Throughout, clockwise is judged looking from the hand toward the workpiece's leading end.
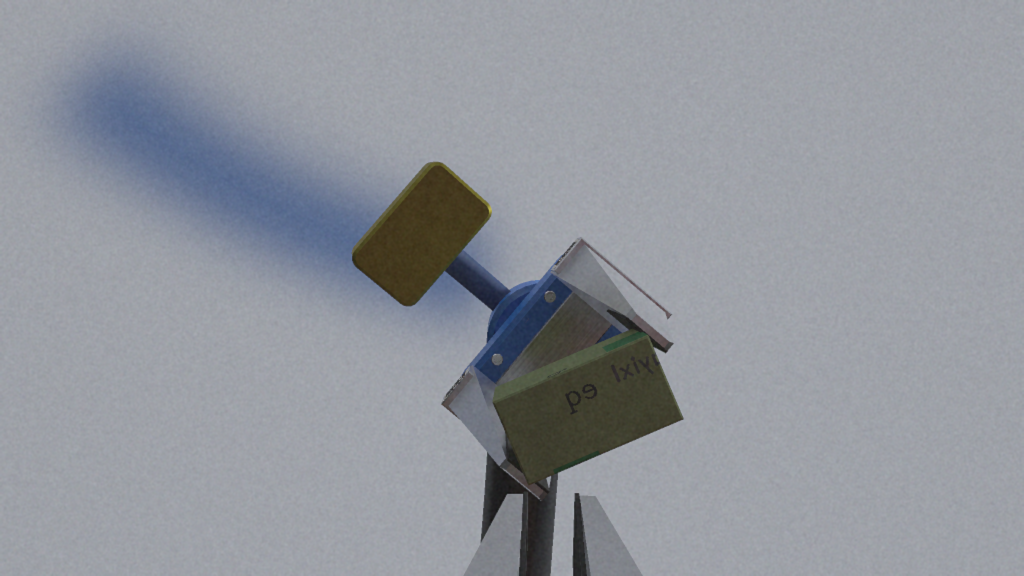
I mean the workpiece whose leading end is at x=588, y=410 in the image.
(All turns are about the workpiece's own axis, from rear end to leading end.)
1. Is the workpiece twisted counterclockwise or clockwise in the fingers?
counterclockwise
